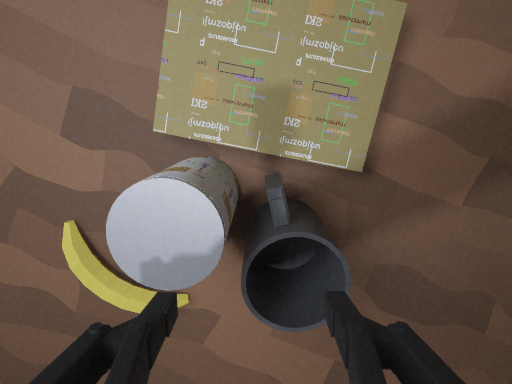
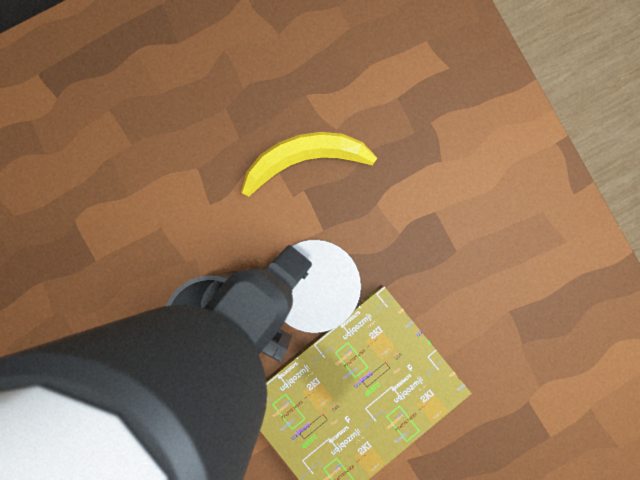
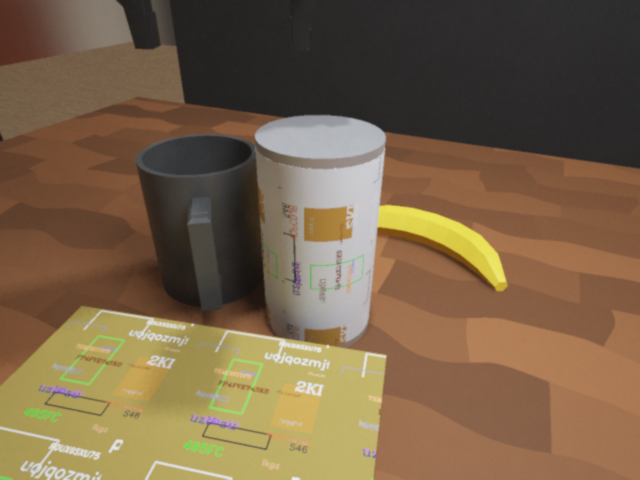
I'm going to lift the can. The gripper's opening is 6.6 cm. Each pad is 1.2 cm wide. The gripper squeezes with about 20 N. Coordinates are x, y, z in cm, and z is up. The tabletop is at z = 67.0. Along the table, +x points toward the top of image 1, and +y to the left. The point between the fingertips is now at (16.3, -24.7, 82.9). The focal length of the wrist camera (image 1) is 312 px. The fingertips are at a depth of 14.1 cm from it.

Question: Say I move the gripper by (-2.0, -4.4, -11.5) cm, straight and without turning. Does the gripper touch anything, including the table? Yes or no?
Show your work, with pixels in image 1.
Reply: Path of the gripper's tip: (250, 303) to (308, 246)
Height above the table: 15.9 cm to 4.4 cm
After 4.0 cm, a finger hits the can at (214, 268).
Answer: Yes
